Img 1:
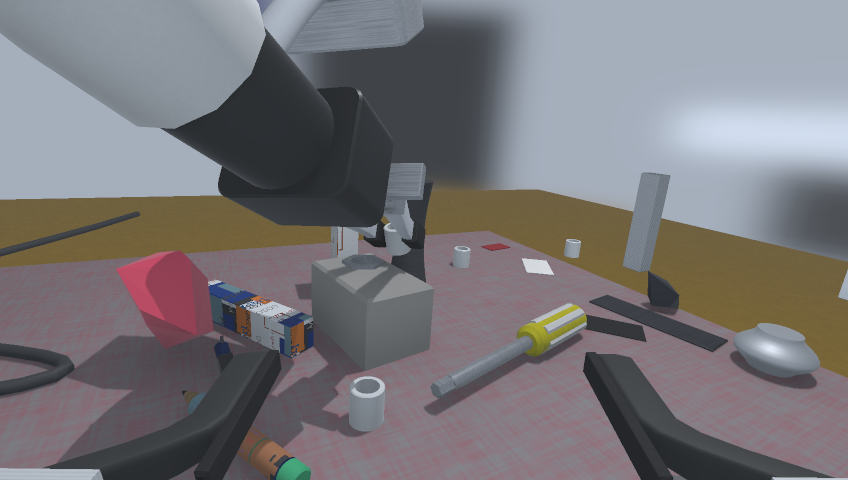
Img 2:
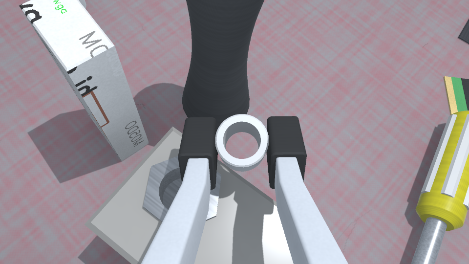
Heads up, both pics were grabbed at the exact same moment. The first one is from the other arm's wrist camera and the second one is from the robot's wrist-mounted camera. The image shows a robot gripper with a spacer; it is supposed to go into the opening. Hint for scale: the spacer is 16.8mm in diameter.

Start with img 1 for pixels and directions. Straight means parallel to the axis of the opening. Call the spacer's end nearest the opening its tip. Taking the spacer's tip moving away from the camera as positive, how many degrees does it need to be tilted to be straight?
-10°
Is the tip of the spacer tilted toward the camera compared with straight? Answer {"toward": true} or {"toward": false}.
{"toward": false}
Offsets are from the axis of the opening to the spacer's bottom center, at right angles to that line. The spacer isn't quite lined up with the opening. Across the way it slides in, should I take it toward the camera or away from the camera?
toward
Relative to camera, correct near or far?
Near
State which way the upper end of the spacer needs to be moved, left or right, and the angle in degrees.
Right, 10 degrees
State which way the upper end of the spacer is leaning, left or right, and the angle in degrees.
Left, 10 degrees
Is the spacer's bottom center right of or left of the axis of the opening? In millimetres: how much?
Right, 24.3 mm
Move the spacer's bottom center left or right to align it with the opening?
Left
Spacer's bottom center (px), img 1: (399, 249)
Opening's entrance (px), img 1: (363, 260)
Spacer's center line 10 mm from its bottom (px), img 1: (397, 237)
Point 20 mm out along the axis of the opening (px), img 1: (364, 232)
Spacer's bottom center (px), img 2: (242, 148)
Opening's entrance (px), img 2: (183, 190)
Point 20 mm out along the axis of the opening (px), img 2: (180, 174)
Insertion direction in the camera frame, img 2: [-0.08, 0.39, 0.92]
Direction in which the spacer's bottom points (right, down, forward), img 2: [0.02, 0.18, 0.98]
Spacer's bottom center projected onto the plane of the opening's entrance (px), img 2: (240, 154)
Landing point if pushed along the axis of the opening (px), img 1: (398, 259)
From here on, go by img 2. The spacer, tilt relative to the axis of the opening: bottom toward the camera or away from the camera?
Away
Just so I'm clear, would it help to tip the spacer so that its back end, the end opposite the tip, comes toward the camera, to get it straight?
No
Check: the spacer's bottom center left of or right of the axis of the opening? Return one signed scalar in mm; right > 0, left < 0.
19.5
